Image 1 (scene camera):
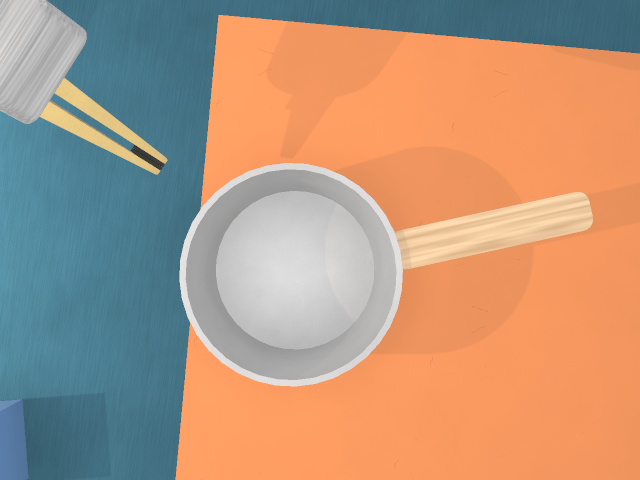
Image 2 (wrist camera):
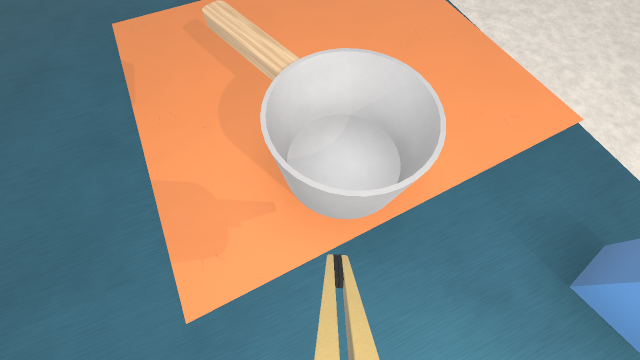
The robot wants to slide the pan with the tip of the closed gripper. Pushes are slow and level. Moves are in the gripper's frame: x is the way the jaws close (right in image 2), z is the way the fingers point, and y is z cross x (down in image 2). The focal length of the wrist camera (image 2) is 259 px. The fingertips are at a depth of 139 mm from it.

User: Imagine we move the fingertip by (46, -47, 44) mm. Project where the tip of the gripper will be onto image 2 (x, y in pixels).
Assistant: (410, 157)

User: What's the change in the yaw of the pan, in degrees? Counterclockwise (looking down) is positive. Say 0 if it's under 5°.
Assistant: 23

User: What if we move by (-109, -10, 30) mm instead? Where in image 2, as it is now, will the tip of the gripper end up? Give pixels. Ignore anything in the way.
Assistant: (164, 210)

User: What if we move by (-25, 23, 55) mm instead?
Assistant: (299, 240)

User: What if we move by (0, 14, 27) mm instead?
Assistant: (334, 251)

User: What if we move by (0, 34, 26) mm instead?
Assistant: (332, 279)
